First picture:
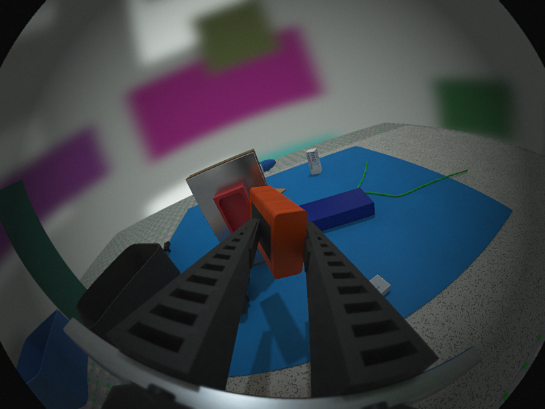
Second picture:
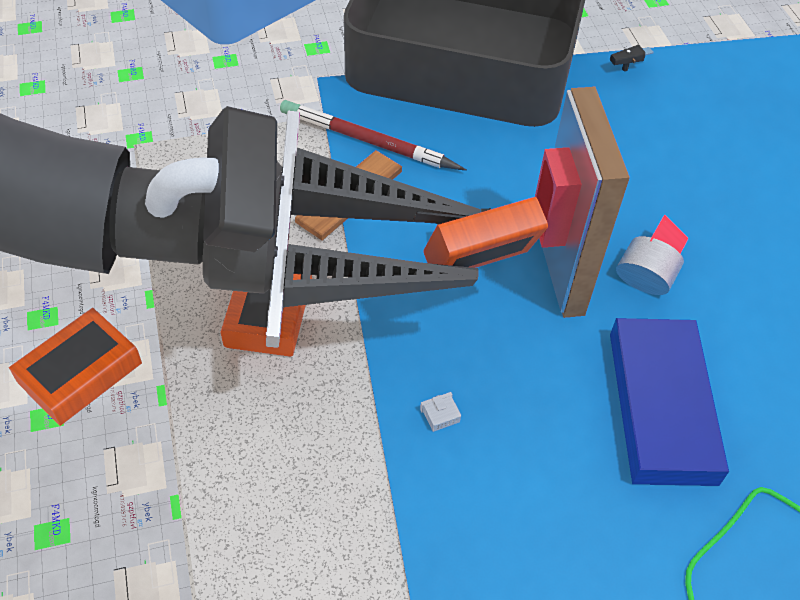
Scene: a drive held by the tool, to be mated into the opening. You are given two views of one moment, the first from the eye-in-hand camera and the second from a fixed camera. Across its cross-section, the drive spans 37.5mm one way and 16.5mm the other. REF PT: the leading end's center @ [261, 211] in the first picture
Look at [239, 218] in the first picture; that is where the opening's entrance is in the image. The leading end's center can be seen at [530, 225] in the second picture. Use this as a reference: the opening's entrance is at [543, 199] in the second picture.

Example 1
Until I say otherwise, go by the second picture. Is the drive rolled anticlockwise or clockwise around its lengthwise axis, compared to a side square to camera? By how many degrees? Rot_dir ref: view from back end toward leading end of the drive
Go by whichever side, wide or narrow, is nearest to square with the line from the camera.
anticlockwise, 15°
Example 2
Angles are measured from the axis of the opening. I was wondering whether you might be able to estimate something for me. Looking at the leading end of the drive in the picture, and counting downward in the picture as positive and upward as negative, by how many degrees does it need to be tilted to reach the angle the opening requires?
+11°
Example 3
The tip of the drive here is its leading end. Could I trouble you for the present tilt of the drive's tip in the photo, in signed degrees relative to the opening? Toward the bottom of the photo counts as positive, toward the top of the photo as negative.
-11°
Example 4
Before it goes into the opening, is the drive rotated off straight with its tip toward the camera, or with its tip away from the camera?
It's rotated with its tip away from the camera.
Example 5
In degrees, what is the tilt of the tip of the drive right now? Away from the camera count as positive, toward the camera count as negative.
+10°
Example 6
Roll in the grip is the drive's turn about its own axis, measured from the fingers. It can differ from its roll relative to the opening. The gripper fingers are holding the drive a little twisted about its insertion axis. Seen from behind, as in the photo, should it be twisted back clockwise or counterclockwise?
Clockwise
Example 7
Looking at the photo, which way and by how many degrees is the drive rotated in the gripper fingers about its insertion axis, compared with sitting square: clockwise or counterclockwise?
counterclockwise, 2°
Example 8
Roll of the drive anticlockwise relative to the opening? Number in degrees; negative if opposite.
-21
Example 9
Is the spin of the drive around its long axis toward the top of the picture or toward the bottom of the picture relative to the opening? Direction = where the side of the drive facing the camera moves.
down
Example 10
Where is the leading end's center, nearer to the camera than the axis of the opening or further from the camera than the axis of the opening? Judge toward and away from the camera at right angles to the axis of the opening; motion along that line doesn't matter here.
nearer
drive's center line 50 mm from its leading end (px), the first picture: [289, 247]
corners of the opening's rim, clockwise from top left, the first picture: [216, 200], [241, 190], [261, 234], [238, 241]
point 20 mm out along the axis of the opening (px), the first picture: [238, 231]
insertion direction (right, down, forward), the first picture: [-0.10, -0.41, 0.91]
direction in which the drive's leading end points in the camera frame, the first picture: [-0.33, -0.31, 0.89]
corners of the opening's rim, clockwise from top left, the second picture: [545, 155], [554, 186], [541, 241], [533, 211]
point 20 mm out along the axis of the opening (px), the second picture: [504, 202]
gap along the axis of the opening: 11.5 mm
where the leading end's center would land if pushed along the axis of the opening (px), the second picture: [553, 223]
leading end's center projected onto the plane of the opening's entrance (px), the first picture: [260, 205]
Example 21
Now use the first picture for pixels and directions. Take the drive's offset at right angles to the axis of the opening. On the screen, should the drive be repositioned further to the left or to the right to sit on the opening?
It should be repositioned further to the left.
